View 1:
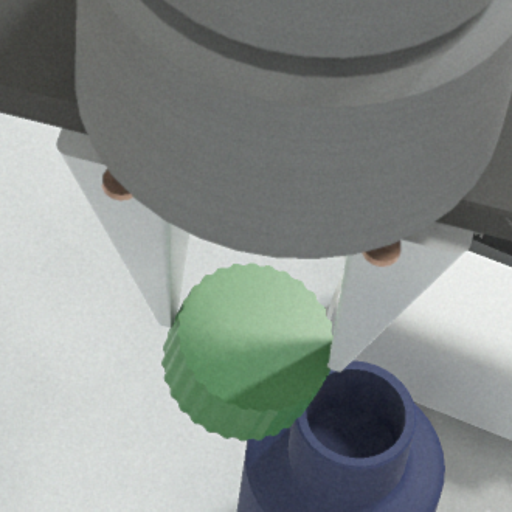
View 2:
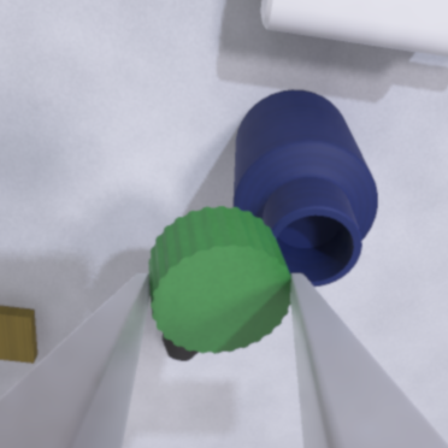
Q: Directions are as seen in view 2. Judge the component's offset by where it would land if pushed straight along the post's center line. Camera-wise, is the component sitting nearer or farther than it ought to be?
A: nearer
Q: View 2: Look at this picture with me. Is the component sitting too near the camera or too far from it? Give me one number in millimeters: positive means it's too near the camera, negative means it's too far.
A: +2 mm
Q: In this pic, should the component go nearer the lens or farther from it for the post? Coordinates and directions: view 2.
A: Farther
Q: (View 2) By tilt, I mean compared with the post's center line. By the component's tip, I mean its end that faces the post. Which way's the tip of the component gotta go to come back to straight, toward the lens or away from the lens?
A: Away
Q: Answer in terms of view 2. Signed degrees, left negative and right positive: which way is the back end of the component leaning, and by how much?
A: +10.4°
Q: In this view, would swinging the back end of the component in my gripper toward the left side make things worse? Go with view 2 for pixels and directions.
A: No
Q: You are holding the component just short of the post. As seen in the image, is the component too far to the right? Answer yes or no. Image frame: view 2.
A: No
